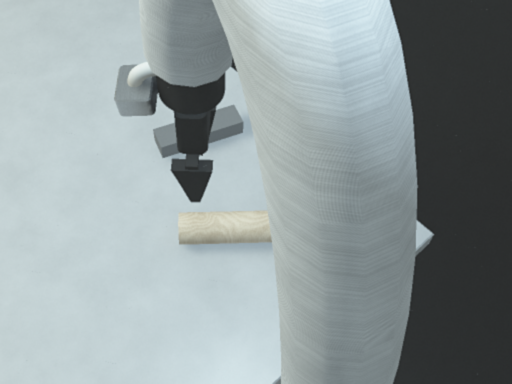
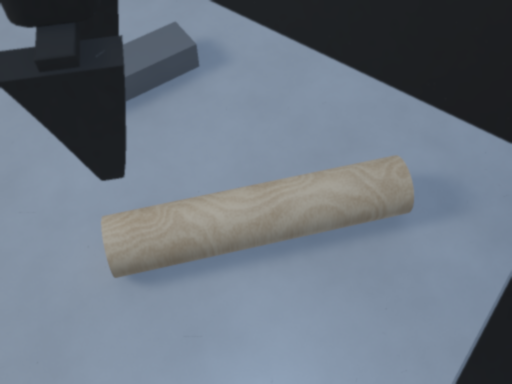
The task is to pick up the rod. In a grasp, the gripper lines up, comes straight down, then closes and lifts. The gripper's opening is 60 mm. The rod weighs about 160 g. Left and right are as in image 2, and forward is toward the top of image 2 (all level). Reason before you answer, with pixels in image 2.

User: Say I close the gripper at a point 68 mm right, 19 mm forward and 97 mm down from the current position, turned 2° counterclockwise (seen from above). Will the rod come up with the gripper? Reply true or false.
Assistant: Open fingertips: (244, 161) and (264, 237)
Their height above the table: 38 mm
Way in: clear.
The fingers overlap it by 3 mm from their tips.
They meet a corner or a slope.
That's too steep for friction to hold.
Answer: false
